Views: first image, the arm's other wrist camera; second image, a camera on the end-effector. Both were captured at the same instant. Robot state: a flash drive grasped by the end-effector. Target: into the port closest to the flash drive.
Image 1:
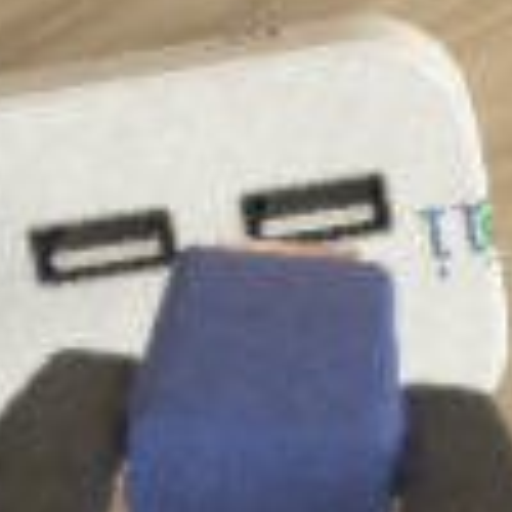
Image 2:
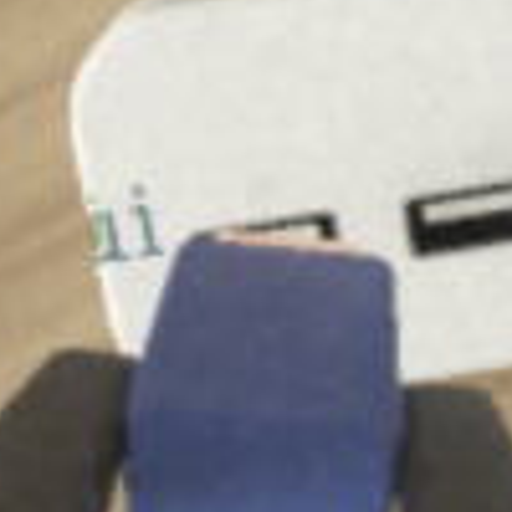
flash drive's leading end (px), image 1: (286, 267)
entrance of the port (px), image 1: (315, 213)
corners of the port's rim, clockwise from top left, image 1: (238, 196), (382, 172), (392, 230), (249, 253)
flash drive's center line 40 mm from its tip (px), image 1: (262, 445)
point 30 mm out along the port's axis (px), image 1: (305, 320)
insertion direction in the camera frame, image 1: [-0.02, -0.16, 0.99]
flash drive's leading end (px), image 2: (286, 262)
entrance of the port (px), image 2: (266, 252)
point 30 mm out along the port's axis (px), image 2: (247, 365)
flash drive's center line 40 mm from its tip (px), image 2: (263, 437)
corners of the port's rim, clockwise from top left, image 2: (189, 235), (332, 212), (343, 269), (200, 291)
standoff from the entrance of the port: 9.8 mm
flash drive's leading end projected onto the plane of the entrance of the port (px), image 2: (291, 230)
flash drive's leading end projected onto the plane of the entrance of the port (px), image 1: (290, 235)
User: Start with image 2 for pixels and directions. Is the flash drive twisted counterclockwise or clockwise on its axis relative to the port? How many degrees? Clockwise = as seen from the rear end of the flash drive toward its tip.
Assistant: clockwise, 15°
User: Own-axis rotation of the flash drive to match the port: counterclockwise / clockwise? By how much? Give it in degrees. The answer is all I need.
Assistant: counterclockwise, 15°
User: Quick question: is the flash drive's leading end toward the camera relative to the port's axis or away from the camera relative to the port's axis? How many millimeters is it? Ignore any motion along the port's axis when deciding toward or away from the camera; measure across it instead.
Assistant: toward, 2.4 mm
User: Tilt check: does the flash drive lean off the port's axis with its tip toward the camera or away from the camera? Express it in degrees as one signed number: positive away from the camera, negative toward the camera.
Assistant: 0
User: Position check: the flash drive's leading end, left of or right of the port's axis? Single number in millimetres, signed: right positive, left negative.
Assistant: 1.9
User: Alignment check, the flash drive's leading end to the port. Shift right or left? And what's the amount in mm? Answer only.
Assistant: left, 1.9 mm
